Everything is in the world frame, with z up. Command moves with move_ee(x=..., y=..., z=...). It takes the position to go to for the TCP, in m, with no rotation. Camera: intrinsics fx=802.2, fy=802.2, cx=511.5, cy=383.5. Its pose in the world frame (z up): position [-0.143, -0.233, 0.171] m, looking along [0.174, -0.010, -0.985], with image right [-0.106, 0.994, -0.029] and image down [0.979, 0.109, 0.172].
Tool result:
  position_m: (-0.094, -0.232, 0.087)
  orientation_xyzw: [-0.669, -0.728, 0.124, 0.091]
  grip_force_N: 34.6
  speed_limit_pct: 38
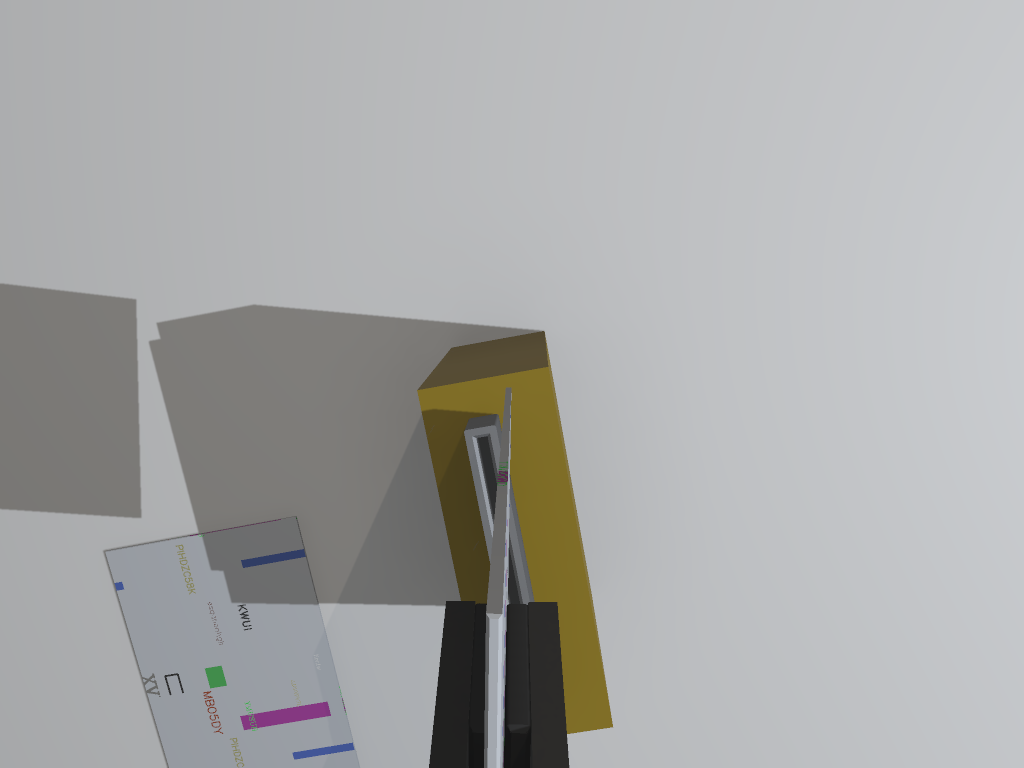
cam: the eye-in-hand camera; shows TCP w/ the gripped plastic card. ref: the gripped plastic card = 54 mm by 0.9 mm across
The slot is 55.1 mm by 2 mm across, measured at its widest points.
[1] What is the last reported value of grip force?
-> 34.6 N
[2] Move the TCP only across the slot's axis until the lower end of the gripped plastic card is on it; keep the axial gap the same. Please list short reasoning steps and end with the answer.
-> Now at (-0.094, -0.232, 0.087)
Move by (0.010, 0.002, 0.000)
x: -0.094 + 0.010 = -0.084
y: -0.232 + 0.002 = -0.230
z: 0.087 + 0.000 = 0.087
Final answer: move_ee(x=-0.084, y=-0.230, z=0.087)
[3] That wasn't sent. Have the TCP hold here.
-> move_ee(x=-0.094, y=-0.232, z=0.087)
